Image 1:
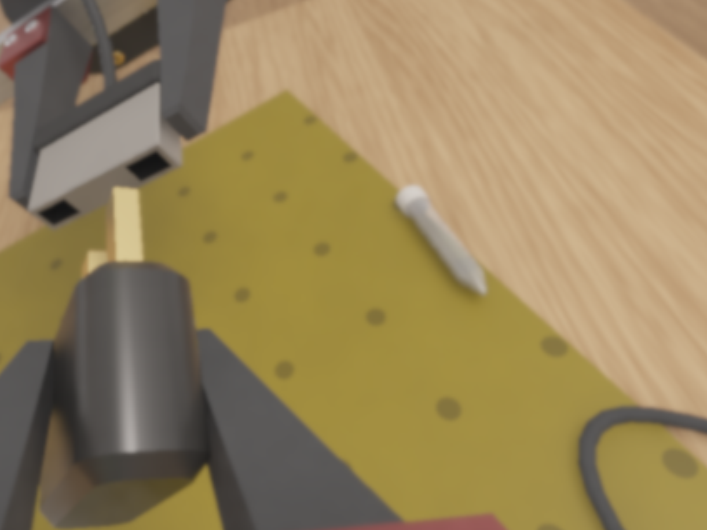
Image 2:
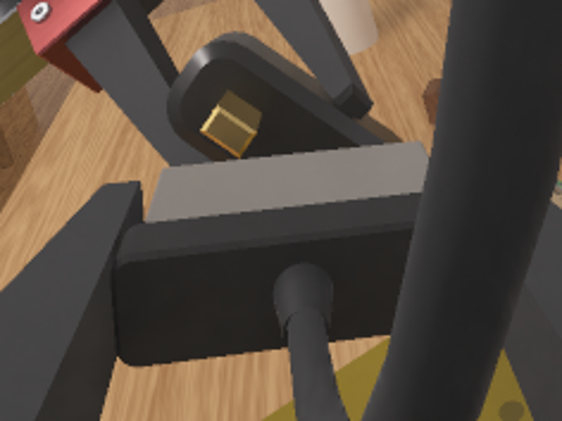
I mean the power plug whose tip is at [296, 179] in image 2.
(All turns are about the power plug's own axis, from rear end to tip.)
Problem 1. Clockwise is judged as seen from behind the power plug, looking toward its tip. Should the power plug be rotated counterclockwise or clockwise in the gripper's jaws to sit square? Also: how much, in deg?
counterclockwise, 13.7 deg
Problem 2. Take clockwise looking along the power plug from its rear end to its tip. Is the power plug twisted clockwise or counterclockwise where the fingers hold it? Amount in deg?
clockwise, 13.7 deg
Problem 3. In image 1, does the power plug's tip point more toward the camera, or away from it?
away
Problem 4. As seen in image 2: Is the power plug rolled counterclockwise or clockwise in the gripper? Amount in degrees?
counterclockwise, 13.7 deg
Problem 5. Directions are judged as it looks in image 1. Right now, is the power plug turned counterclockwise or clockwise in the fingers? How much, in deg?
clockwise, 13.7 deg
